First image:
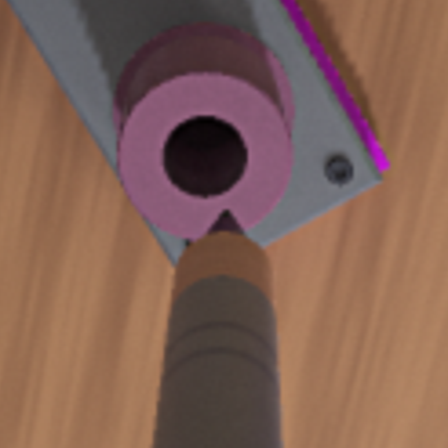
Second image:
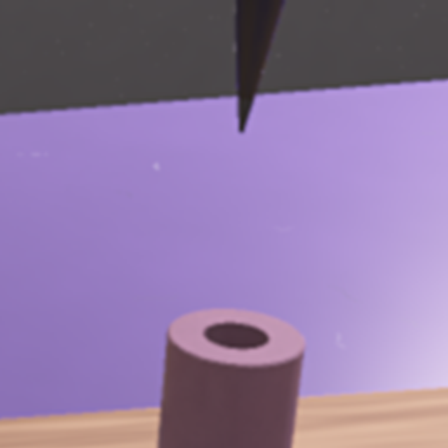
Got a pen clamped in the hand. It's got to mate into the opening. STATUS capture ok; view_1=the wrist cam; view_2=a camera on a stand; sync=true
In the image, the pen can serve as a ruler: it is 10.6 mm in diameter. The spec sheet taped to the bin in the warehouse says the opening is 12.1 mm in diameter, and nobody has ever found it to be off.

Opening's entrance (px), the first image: x=204, y=156
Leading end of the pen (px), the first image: x=226, y=213
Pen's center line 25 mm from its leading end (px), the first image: x=224, y=281
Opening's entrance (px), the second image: x=236, y=335
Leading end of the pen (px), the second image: x=241, y=132
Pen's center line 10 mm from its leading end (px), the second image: x=249, y=75
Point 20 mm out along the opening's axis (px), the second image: x=247, y=231
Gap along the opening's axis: 37.3 mm
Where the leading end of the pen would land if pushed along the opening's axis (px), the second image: x=220, y=332
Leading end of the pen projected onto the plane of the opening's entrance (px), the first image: x=221, y=144
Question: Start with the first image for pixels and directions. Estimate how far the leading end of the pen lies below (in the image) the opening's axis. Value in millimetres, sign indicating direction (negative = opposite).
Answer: -1.8
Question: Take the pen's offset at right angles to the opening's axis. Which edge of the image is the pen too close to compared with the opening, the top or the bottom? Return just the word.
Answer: top
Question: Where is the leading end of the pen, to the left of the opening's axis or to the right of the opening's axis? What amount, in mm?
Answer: 2.4 mm right
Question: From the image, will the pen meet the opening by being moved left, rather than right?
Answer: Yes
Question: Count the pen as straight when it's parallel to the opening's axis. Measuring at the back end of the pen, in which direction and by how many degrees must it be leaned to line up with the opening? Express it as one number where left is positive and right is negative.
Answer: -2°
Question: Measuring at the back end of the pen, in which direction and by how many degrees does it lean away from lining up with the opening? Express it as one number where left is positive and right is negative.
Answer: +2°
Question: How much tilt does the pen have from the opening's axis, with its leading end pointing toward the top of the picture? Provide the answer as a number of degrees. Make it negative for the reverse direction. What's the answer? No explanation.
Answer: 1
